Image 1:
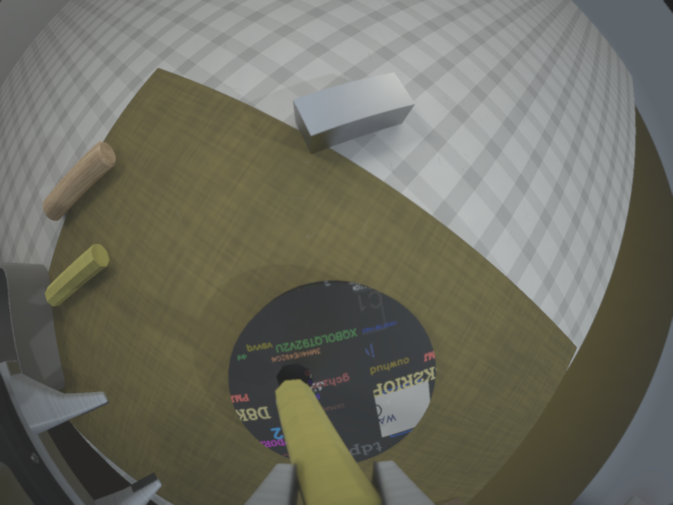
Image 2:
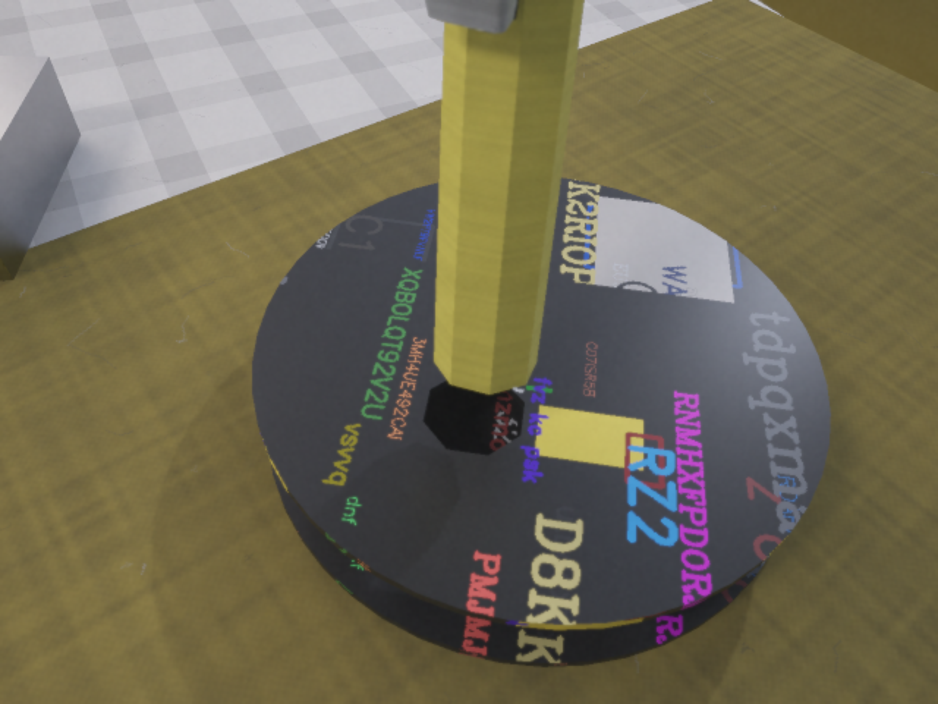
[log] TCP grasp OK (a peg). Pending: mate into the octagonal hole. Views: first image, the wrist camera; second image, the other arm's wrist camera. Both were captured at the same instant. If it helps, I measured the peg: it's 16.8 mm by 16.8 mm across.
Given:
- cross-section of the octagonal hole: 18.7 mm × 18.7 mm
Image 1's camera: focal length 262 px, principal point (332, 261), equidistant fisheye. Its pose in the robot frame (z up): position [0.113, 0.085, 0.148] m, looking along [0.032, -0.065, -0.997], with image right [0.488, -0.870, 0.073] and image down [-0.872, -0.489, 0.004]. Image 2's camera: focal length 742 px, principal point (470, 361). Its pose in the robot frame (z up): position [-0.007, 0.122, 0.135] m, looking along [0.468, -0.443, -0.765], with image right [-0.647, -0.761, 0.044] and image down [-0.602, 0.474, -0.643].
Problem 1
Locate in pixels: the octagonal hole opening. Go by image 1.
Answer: (294, 380)

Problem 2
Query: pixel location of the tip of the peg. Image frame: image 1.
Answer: (293, 395)

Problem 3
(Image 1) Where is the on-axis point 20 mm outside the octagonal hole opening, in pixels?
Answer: (292, 398)

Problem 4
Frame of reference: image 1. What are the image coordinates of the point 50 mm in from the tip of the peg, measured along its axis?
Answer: (319, 458)

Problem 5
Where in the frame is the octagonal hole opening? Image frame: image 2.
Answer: (474, 411)

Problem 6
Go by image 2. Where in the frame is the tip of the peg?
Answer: (485, 361)

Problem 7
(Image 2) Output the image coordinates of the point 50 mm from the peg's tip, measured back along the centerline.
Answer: (509, 66)

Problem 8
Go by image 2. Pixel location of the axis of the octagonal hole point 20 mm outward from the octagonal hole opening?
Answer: (480, 342)

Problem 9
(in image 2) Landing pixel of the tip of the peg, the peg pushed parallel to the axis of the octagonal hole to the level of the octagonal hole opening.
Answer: (480, 412)

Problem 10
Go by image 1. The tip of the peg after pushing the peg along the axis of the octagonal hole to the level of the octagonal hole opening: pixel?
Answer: (295, 382)

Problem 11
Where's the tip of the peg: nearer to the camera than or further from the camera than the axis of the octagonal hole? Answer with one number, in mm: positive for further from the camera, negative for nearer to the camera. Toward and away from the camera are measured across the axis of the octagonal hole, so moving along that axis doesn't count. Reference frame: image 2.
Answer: -0.1

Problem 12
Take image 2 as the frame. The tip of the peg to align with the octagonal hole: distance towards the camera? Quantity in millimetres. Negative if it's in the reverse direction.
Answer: -0.1

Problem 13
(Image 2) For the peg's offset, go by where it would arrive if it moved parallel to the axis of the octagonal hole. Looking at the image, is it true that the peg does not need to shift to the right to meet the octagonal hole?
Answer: Yes

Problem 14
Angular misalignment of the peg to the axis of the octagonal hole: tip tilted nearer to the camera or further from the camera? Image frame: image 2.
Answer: nearer

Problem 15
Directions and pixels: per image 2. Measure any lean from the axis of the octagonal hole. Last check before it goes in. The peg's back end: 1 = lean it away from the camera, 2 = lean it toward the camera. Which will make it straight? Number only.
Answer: 2
